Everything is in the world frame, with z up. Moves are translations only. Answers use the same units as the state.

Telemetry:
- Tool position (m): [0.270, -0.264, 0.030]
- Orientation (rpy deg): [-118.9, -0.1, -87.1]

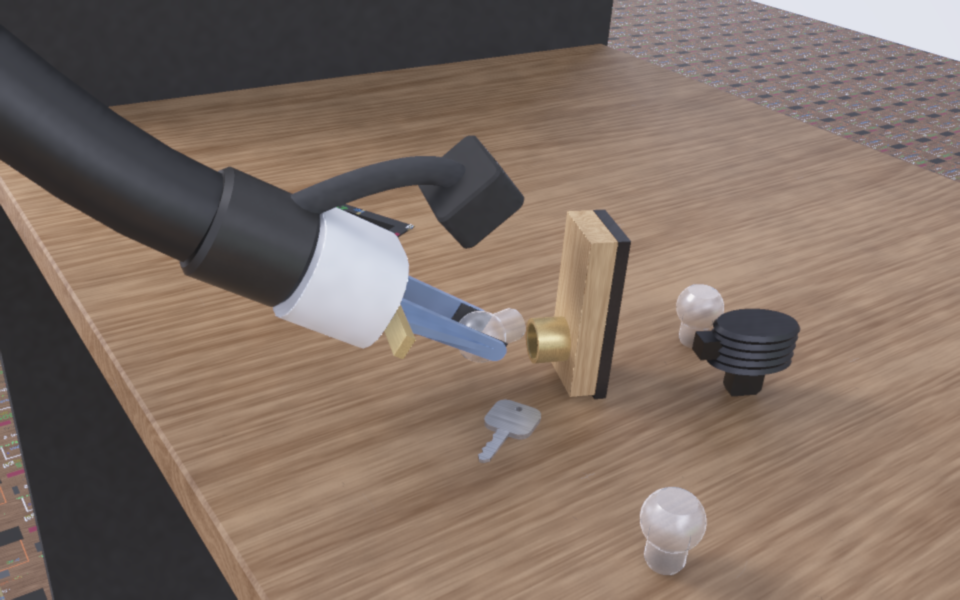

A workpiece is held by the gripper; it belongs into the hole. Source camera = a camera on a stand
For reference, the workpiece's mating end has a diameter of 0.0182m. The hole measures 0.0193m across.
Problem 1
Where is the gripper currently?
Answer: [0.270, -0.264, 0.030]
